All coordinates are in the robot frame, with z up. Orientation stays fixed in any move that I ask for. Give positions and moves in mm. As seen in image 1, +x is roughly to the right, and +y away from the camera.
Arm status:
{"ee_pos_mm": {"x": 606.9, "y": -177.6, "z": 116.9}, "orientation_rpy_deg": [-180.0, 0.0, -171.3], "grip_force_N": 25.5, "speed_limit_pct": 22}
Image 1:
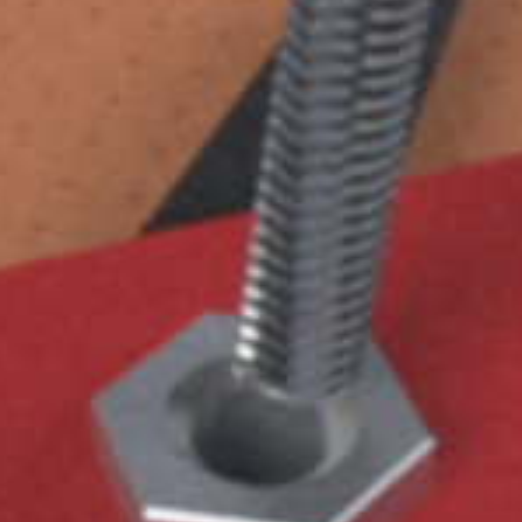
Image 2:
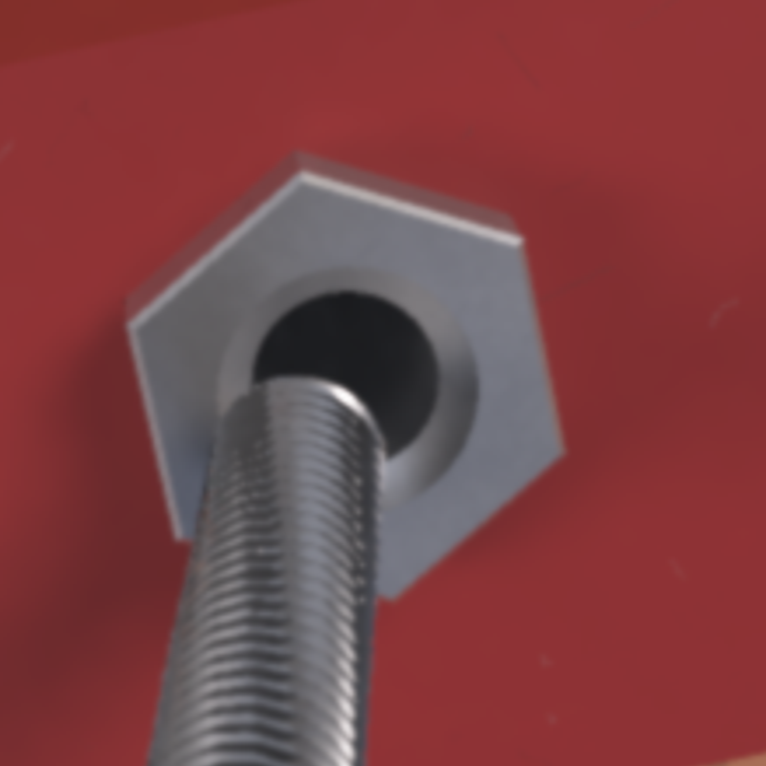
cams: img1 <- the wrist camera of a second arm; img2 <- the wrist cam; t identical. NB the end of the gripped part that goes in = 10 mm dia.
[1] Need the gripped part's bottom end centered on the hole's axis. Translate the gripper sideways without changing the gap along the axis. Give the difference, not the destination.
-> {"x": -2.7, "y": -3.2, "z": 0.0}
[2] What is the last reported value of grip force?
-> 25.5 N
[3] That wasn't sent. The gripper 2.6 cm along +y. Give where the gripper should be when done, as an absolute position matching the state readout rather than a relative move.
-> {"x": 606.9, "y": -151.6, "z": 116.9}
